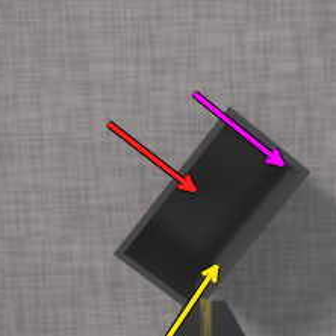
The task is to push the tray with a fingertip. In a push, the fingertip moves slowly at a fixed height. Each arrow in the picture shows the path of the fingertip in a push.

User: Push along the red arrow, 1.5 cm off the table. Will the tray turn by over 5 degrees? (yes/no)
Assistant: no
